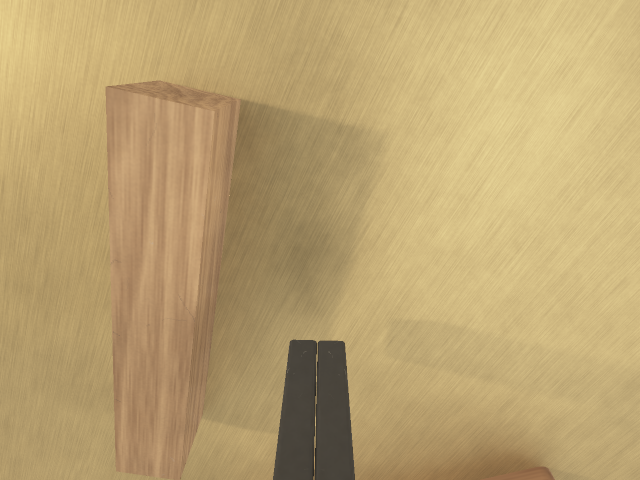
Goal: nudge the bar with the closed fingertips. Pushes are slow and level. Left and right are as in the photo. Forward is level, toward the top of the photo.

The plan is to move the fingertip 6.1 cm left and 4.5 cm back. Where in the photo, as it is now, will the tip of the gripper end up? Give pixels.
(147, 454)

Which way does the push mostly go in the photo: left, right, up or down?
left

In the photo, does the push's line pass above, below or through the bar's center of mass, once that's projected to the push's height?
Below it

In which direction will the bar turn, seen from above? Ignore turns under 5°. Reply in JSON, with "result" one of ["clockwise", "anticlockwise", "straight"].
{"result": "clockwise"}

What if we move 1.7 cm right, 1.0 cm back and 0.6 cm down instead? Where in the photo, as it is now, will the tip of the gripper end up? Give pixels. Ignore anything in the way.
(369, 371)
